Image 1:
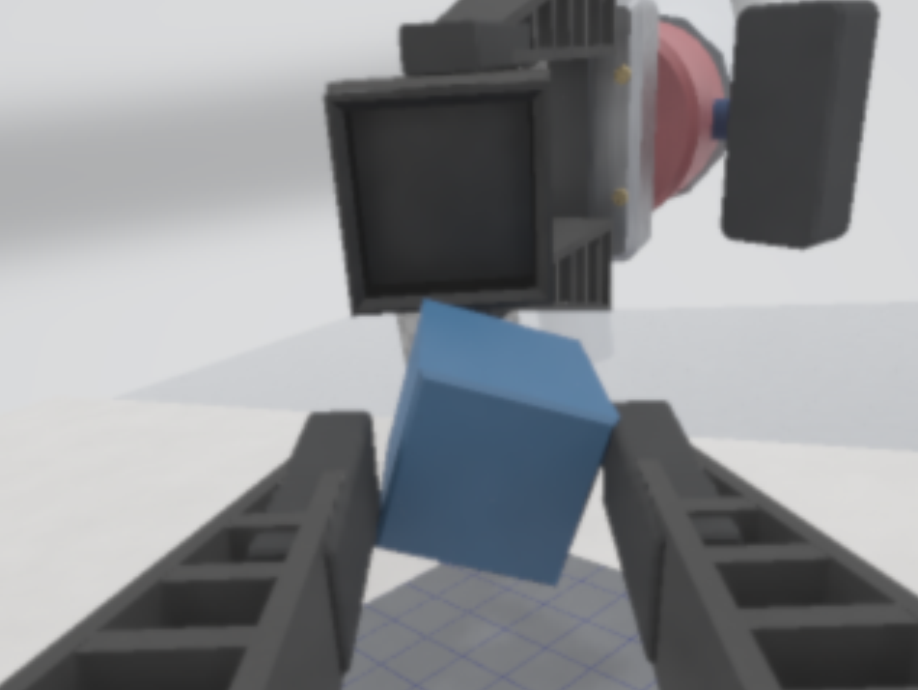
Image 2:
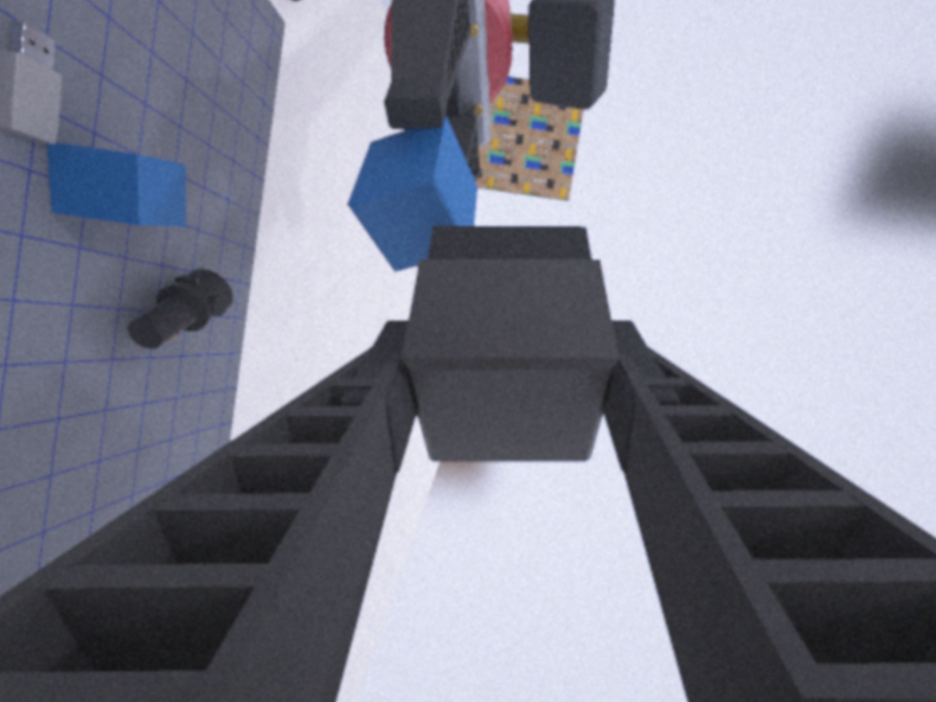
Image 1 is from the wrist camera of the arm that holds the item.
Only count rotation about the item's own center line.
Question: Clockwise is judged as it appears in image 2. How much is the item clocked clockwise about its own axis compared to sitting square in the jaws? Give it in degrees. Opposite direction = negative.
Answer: -18
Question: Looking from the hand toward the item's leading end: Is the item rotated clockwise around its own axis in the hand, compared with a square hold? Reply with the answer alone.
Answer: yes
